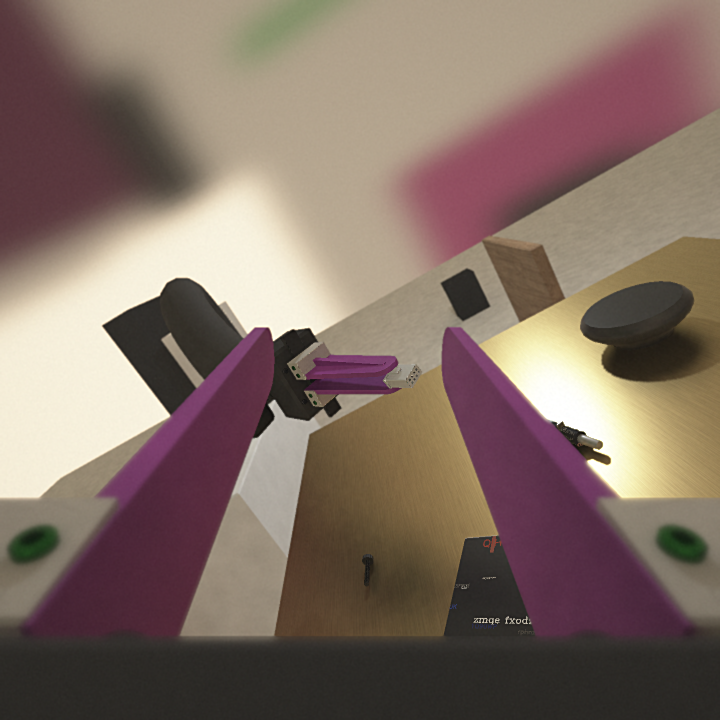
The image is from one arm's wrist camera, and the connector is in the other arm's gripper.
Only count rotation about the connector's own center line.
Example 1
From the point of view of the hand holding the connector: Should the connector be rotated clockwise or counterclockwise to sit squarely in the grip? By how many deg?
Counterclockwise, 13 degrees
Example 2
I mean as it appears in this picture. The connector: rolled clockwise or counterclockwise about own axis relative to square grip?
Counterclockwise
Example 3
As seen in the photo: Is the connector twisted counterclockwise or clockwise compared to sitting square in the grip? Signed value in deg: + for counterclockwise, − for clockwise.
13
